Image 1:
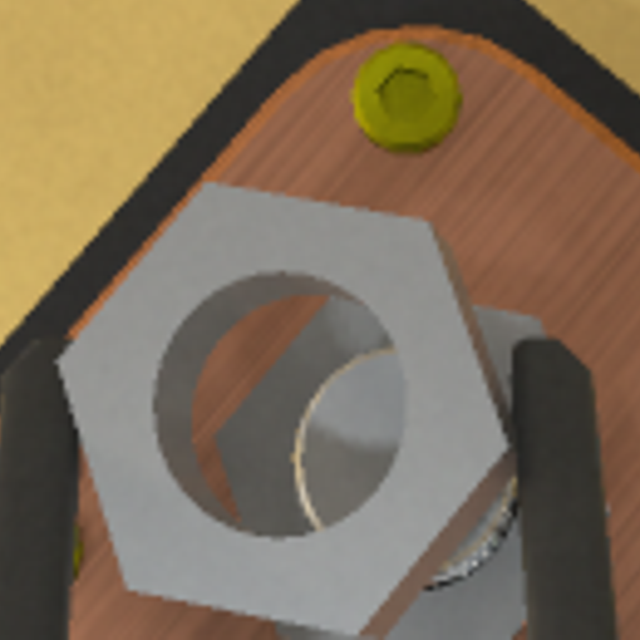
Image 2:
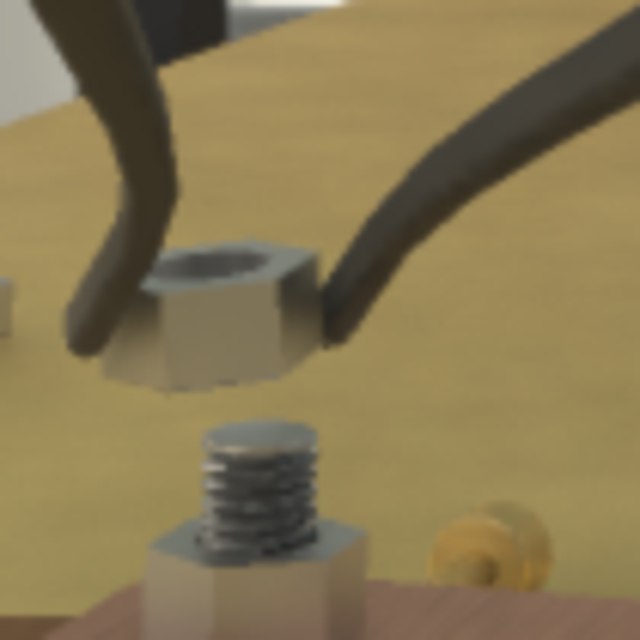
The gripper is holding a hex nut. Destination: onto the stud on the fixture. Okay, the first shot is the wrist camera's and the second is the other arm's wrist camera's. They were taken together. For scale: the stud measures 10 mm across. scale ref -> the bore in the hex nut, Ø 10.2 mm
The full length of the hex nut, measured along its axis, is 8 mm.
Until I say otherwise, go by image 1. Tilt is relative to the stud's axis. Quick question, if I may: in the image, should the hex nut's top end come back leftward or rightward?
It should come back 5° rightward.
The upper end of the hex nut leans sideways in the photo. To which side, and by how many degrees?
Left, 5°
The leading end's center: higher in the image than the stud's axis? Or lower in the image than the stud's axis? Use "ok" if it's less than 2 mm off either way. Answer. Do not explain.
ok
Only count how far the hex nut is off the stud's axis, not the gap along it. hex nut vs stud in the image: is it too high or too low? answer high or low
high
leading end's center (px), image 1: (311, 419)
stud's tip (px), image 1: (405, 459)
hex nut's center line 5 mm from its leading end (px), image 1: (292, 410)
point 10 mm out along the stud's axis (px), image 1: (398, 441)
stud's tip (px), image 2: (260, 433)
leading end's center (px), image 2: (214, 363)
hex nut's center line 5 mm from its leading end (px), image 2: (210, 306)
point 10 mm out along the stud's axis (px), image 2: (263, 316)
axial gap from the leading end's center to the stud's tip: 6.1 mm
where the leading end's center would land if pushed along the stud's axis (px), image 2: (212, 434)
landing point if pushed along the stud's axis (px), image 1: (318, 431)
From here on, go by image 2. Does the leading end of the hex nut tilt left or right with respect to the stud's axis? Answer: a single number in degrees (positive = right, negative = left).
5
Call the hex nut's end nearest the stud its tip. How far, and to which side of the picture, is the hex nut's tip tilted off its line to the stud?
5° to the right
